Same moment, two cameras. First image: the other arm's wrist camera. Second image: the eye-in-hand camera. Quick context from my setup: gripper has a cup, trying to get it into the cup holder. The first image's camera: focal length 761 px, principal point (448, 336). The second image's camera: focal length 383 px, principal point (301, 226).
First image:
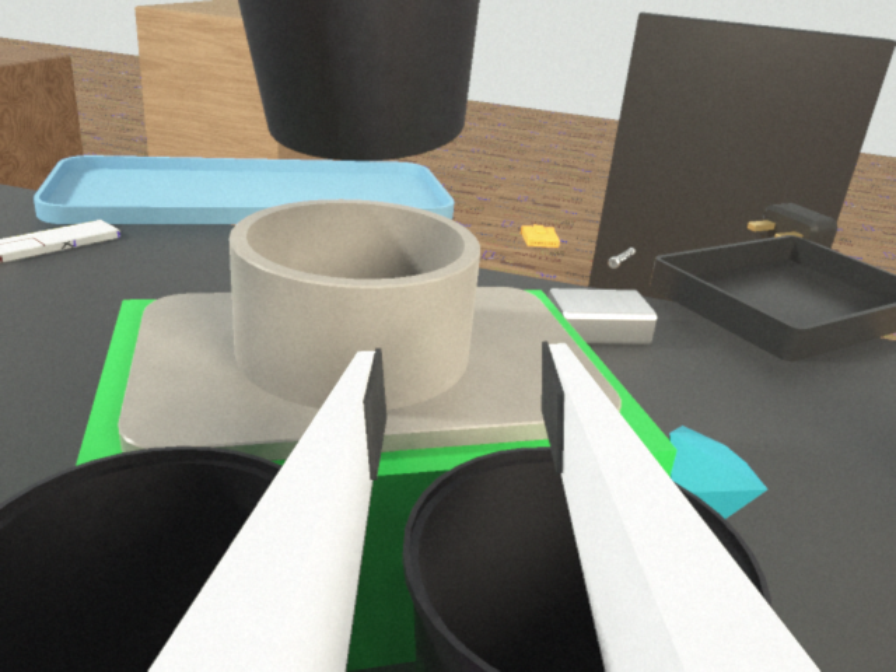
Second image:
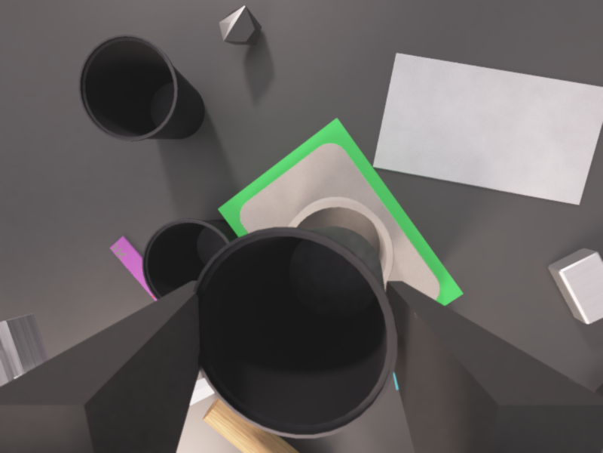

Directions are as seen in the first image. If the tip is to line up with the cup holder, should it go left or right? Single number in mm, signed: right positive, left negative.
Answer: -1.2
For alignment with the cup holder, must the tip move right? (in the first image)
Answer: no
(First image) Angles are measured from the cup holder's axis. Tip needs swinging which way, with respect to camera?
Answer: Toward the camera.
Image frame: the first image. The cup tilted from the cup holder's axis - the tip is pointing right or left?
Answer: right
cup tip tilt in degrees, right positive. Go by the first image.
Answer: 5.0
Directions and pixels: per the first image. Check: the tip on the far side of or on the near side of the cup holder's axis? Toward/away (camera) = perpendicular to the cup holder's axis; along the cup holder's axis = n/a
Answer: near side
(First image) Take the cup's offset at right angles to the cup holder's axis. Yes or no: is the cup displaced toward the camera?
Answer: Yes
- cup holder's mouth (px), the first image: (357, 236)
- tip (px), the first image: (367, 120)
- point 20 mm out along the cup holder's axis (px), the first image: (360, 151)
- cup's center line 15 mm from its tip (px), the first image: (363, 49)
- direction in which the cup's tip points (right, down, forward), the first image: [-0.01, 0.80, 0.60]
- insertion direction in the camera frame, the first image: [-0.09, 0.89, 0.45]
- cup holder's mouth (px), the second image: (336, 256)
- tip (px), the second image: (333, 273)
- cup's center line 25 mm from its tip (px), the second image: (321, 289)
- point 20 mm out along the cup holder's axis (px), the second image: (336, 265)
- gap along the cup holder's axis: 27.2 mm
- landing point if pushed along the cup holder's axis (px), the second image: (333, 260)
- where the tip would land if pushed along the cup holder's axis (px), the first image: (362, 239)
